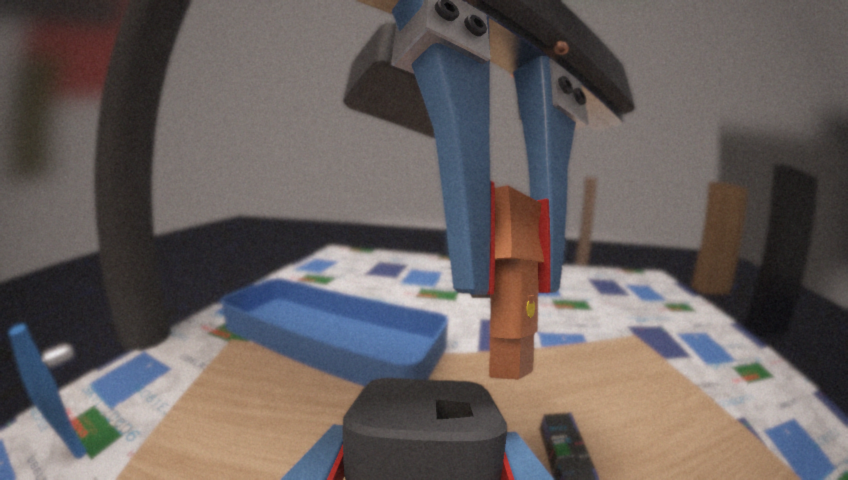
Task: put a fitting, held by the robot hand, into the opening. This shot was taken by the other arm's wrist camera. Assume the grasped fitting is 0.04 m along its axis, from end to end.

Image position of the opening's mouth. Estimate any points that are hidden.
[453, 409]
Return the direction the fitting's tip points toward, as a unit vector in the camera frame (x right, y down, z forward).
[-0.01, 0.99, -0.16]
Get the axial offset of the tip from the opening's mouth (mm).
7.8 mm
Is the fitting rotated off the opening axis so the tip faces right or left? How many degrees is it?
right, 2°
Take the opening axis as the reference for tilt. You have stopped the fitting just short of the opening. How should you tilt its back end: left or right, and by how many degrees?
Right, 2°
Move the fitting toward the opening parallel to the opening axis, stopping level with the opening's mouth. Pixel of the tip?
[510, 405]
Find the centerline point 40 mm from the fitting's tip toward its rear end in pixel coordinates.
[512, 199]
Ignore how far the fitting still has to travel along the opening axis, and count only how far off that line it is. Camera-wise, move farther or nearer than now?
Nearer
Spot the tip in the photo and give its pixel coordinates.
[513, 374]
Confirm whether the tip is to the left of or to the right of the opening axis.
right
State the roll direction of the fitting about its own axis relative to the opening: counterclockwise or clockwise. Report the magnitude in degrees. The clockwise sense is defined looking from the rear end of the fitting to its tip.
clockwise, 42°
